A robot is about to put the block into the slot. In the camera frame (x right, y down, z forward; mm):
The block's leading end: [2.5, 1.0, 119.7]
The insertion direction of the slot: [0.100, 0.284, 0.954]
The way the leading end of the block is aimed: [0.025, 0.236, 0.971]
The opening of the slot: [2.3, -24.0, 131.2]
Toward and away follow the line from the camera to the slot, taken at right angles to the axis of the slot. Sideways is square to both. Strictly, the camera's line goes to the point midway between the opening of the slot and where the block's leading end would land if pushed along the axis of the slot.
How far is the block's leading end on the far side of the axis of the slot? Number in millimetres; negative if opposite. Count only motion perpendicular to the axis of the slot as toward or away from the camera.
-27
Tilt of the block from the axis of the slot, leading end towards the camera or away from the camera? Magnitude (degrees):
4 degrees away
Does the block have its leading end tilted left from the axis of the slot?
Yes
